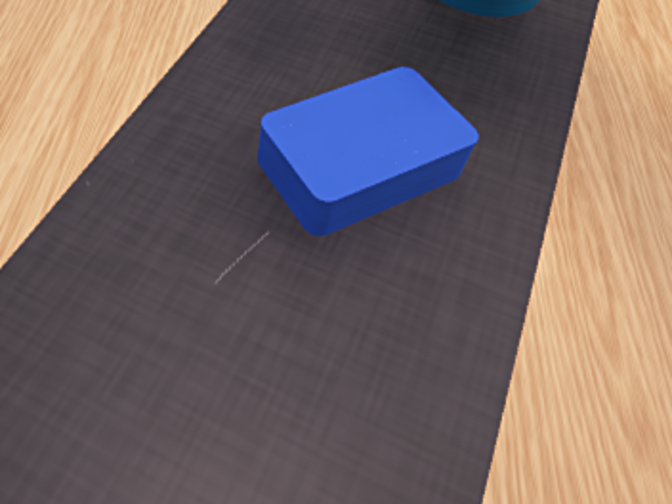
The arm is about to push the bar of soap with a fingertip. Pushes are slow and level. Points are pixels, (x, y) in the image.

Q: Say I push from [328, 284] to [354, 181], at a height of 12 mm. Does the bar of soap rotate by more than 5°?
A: Yes
